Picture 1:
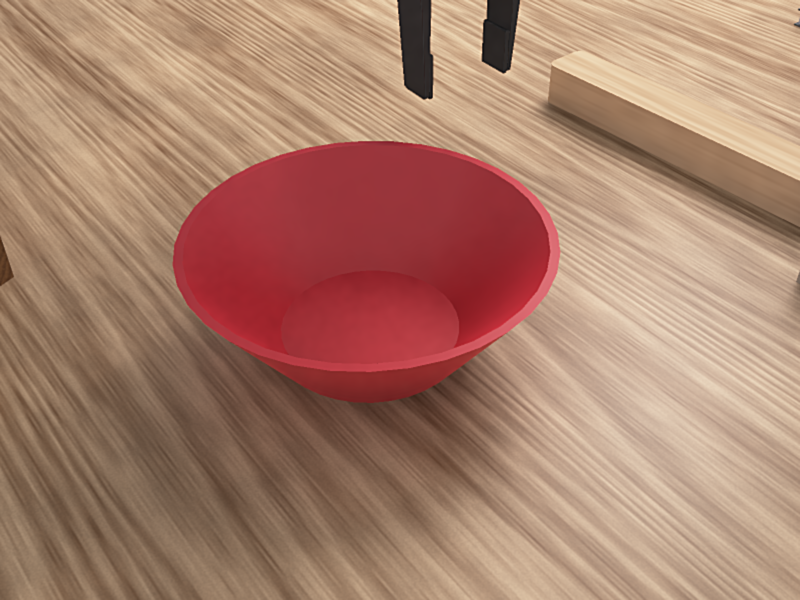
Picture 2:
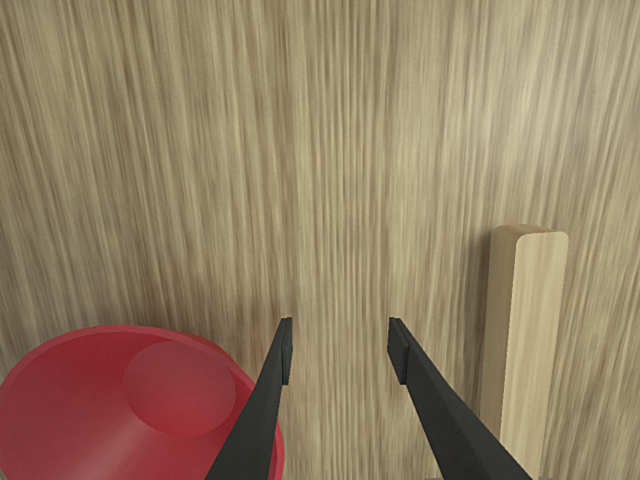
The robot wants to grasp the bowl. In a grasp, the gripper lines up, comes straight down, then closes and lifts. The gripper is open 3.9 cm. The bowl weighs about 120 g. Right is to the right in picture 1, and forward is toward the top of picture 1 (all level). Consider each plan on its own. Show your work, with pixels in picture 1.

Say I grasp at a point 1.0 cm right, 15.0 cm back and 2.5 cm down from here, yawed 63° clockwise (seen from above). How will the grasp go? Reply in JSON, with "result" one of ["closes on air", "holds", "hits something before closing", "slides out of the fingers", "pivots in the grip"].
Open fingertips: [453, 333] and [558, 368]
Their height above the table: 2.7 cm
Way in: clear.
The fingers overlap it by 1.8 cm from their tips.
Width at the pads: 2.1 cm
Once gripped, the pads press on it about 20° from head-on.
Weight: about 120 g
Center of mass: [369, 294], 6.1 cm horizontally from the middle of where it's gripped
That's more twist than the pads can resist.
Answer: {"result": "pivots in the grip"}

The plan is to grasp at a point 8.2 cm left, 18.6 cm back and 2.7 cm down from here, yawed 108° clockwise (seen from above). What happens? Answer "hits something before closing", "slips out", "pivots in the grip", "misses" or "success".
Open fingertips: [212, 390] and [231, 478]
Their height above the table: 2.6 cm
Way in: a finger hits the bowl at [222, 334].
Answer: hits something before closing
